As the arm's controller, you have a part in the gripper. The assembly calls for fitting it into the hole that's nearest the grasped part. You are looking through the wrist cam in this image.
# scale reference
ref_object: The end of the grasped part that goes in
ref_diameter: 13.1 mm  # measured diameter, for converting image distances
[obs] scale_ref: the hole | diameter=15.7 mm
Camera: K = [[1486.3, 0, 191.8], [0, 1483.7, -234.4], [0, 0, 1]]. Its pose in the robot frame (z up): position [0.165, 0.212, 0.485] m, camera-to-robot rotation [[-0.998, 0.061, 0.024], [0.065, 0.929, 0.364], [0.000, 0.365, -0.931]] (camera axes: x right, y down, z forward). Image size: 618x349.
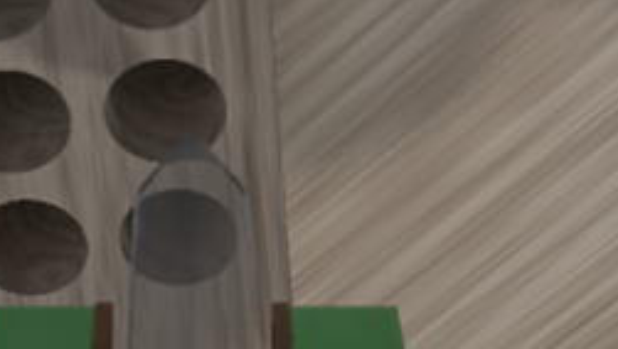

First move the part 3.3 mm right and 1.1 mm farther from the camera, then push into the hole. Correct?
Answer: No. That move goes the wrong way. Move the part 3.3 mm left and 1.1 mm farther from the camera. Then guide it straight in.

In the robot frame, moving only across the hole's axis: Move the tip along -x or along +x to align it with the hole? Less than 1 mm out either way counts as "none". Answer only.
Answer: +x

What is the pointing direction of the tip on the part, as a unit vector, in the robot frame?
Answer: [0.00, 0.00, -1.00]

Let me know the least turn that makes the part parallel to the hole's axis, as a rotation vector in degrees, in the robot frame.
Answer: [0, 0, 0]
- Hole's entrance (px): [165, 111]
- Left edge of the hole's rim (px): [103, 110]
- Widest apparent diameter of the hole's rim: 124 px
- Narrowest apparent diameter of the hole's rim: 104 px
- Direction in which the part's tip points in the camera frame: [0.00, -0.37, 0.93]
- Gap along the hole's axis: 8.8 mm
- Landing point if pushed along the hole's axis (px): [191, 104]
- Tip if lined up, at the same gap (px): [164, 153]
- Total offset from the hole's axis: 3.5 mm
